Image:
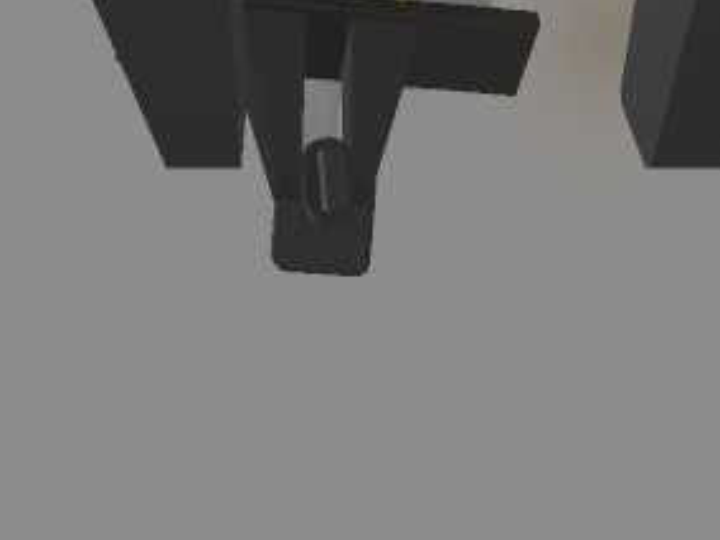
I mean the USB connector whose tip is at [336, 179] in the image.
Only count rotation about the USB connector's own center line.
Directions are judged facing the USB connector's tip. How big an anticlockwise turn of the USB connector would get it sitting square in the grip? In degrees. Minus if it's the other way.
-10
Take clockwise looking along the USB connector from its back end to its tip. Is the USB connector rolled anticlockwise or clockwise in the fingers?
Clockwise
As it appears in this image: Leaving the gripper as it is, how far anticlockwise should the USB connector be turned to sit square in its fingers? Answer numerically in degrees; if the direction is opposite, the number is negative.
-10
